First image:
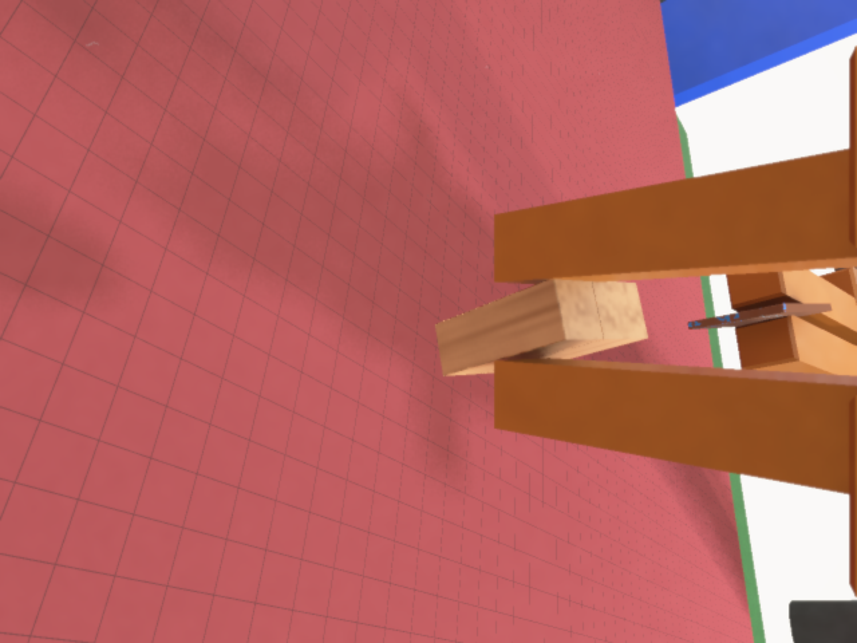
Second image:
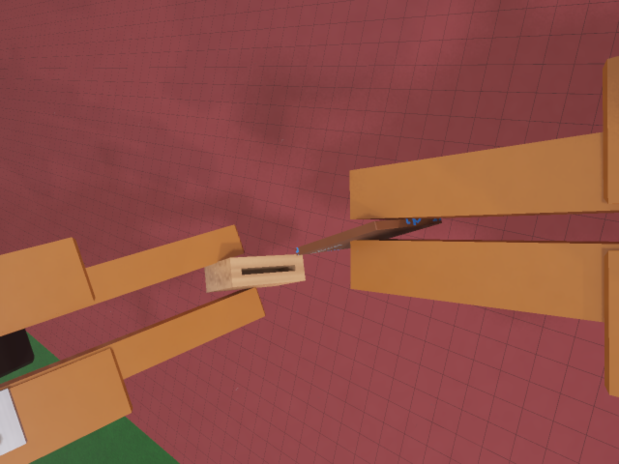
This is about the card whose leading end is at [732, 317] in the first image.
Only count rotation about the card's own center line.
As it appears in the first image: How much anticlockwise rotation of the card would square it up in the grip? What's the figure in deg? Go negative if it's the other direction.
4
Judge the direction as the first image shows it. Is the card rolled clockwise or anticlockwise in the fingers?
Clockwise
